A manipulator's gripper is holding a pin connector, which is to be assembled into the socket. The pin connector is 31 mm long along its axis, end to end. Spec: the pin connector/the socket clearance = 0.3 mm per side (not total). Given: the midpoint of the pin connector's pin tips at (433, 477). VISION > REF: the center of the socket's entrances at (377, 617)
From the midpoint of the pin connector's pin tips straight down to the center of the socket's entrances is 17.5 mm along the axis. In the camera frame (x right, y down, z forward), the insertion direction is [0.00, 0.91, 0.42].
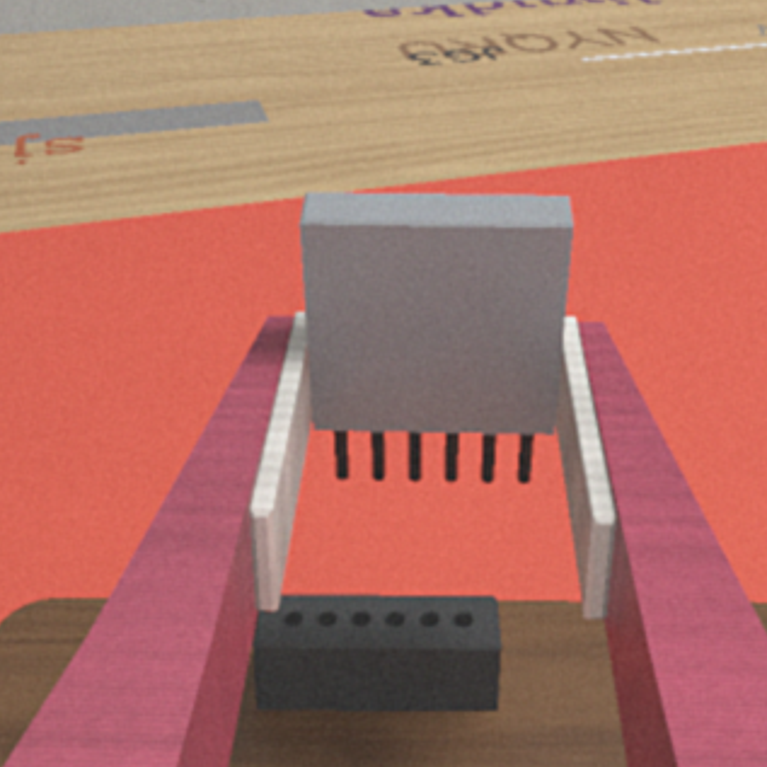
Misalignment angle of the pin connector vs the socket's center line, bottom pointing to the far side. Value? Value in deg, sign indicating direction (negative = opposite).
+10
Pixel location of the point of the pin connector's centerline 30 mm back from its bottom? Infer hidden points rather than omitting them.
(436, 222)
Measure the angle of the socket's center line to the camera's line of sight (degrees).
46 deg
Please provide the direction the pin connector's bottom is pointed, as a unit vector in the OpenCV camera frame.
[0.00, 0.83, 0.56]
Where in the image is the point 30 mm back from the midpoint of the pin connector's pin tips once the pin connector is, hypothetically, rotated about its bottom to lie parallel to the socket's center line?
(437, 192)
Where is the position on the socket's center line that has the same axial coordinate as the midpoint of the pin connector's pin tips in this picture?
(376, 478)
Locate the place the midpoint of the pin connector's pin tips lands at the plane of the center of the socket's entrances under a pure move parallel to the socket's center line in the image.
(430, 616)
